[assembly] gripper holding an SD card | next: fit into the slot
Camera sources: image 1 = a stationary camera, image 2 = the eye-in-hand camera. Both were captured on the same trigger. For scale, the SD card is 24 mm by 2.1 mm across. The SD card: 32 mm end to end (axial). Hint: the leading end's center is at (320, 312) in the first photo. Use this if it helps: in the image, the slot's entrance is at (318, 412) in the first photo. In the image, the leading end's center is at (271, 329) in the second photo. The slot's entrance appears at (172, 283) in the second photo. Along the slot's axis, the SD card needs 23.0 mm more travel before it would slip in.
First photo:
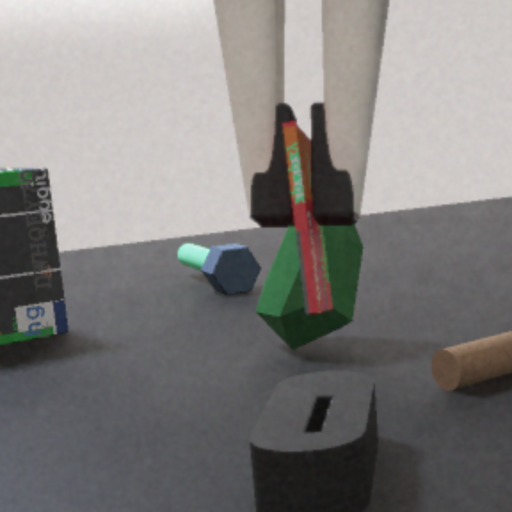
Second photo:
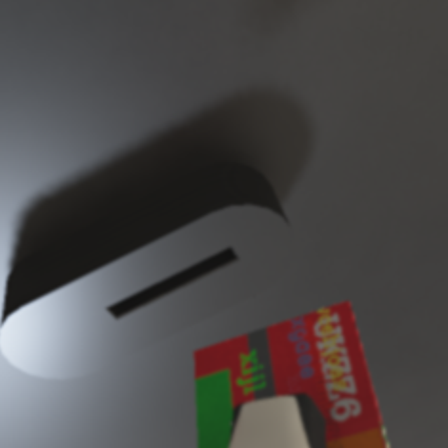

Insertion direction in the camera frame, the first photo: [0.06, 0.98, 0.21]
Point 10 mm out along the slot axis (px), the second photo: (179, 323)
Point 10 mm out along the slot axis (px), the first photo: (315, 363)
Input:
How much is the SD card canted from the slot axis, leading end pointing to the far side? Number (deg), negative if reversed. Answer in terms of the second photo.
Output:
-6
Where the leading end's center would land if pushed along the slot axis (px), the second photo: (238, 234)
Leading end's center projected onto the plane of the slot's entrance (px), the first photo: (329, 435)
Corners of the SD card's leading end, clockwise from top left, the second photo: (193, 349), (348, 299), (351, 307), (199, 356)
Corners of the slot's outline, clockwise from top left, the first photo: (317, 396), (332, 395), (320, 431), (303, 432)
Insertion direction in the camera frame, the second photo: [-0.25, -0.68, 0.69]
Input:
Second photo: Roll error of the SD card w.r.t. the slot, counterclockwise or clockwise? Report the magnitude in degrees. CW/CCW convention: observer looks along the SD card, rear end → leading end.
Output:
0°
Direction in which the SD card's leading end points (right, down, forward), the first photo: [0.12, 0.99, 0.04]
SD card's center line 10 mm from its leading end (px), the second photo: (280, 389)
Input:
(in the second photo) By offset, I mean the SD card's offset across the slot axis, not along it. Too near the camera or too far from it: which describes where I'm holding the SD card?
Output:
Too near the camera.
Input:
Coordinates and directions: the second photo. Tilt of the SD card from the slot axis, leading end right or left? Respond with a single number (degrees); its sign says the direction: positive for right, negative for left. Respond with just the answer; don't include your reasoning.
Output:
8
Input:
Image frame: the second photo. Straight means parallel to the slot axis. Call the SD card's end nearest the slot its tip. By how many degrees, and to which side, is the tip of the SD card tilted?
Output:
8° to the right
